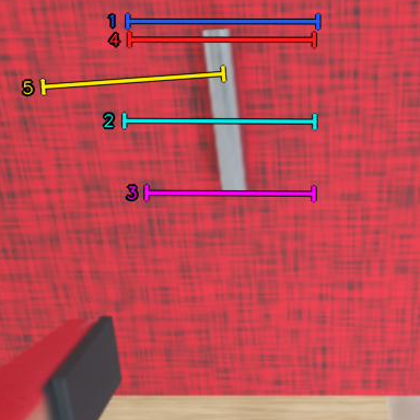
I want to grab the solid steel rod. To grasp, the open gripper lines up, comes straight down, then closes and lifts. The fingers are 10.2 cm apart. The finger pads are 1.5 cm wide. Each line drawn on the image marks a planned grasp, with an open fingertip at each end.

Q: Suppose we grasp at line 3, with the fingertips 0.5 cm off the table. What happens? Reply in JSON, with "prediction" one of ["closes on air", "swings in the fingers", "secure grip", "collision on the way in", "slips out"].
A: {"prediction": "secure grip"}
